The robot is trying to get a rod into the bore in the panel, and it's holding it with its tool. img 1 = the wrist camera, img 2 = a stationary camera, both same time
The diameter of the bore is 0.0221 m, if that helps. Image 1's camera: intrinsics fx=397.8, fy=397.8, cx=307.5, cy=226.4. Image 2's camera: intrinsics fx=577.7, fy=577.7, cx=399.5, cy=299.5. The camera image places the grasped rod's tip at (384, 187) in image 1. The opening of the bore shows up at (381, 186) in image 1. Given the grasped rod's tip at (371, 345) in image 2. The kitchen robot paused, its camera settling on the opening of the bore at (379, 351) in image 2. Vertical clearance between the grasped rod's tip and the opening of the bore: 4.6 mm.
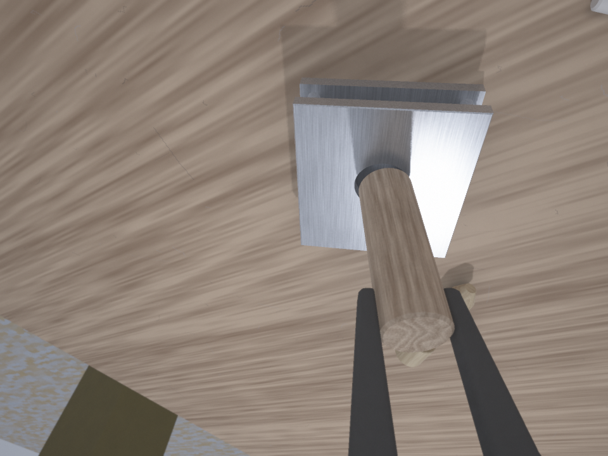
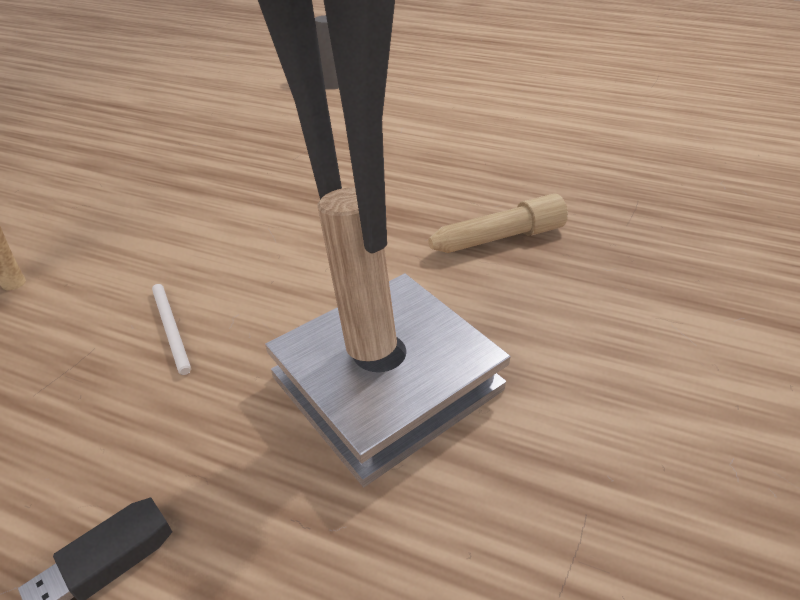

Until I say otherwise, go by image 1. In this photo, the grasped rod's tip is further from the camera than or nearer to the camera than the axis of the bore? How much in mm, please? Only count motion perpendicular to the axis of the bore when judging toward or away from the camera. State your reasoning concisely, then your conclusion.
Image 1: tip at (384, 187), bore at (381, 186)
Image 2: tip at (371, 345), bore at (379, 351)
Let g be the gap along the axis, d the offset away from image 1's camera, and s the offset to the right in image 1
s ≈ 1.3 mm
In image 1 it looks 0.7 mm out along the axis: 0.63 g + 0.78 d = 0.7
In image 2 it looks -3.0 mm across the axis (right is positive): 0.76 d - 0.65 s = -3.0
Solving: g = 4.6 mm, d = -2.8 mm
Answer: 2.8 mm nearer
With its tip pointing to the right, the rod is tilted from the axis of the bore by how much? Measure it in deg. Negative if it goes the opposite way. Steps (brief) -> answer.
Tip at (384, 187)
50 mm back along its center line: (407, 292)
If it were straight, that would be at (383, 292)
The difference has a component of 24.4 px to the right
At about 3.38 px/mm, that's 24.4 / 3.38 = 7.2 mm
Its tail end leans asin(7.2 / 50) = 8° that way, so its tip points to the left
Answer: -8
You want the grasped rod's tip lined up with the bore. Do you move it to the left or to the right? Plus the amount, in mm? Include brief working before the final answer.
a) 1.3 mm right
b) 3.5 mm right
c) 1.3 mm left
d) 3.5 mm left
Tip at (384, 187), bore at (381, 186)
Gap along the axis ≈ 4.6 mm
Pushed straight in, it lands at (385, 180)
Its miss has a component of 3.3 px to the right
Scale that way ≈ 2.53 px/mm
Offset = 3.3 / 2.53 = 1.3 mm
Answer: c
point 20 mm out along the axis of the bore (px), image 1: (380, 220)
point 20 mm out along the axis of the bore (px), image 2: (377, 316)
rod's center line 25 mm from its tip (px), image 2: (363, 294)
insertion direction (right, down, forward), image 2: [0.01, 0.75, 0.66]
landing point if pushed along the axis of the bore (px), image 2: (372, 353)
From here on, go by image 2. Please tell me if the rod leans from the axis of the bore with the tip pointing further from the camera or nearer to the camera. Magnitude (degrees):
7° nearer
